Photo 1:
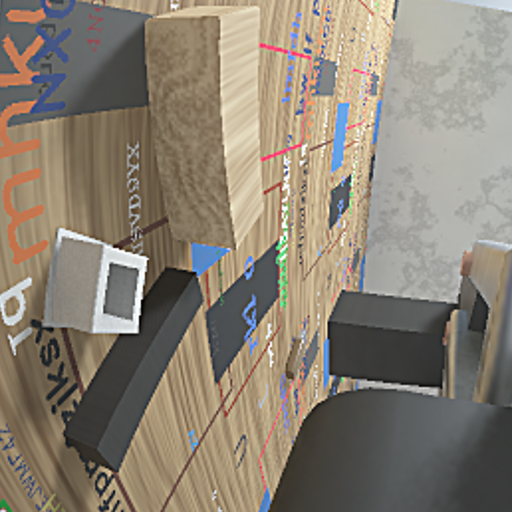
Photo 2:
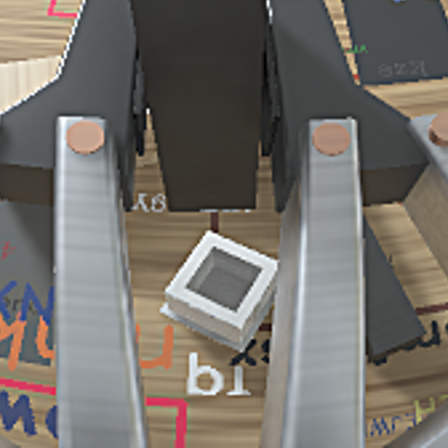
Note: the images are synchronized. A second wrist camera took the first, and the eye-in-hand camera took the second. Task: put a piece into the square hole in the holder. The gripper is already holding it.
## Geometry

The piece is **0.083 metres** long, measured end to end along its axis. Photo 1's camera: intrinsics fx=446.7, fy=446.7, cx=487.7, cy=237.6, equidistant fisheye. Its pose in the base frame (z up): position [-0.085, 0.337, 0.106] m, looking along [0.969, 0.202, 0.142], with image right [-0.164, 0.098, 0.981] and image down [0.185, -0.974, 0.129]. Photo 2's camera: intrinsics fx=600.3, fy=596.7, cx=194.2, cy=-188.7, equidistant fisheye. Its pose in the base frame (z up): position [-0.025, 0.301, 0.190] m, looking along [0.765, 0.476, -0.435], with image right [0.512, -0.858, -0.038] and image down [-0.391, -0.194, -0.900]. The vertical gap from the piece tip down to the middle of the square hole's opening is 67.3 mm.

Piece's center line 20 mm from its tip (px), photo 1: [415, 341]
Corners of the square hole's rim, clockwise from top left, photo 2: [213, 245], [263, 268], [235, 312], [184, 287]
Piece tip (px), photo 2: [211, 176]
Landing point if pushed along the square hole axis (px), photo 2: [215, 285]
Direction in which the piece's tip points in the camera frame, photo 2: [0.05, 0.90, 0.44]
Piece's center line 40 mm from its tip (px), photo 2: [202, 40]
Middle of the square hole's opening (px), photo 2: [224, 278]
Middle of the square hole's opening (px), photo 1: [121, 293]
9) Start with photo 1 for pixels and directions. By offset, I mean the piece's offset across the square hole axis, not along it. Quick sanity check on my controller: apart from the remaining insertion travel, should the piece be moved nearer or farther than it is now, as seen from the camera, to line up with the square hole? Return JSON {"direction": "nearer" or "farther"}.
{"direction": "farther"}
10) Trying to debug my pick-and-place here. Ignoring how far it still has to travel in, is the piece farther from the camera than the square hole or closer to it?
Closer
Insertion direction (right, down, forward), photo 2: [0.04, 0.90, 0.43]
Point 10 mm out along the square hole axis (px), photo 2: [224, 267]
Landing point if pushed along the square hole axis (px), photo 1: [115, 288]
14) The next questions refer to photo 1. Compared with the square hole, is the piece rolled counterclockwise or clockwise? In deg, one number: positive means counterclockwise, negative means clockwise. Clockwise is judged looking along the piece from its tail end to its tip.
31
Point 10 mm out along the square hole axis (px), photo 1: [147, 299]
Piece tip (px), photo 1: [335, 331]
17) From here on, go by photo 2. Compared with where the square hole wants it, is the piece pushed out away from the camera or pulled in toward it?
Pulled in
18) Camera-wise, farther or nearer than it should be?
Nearer
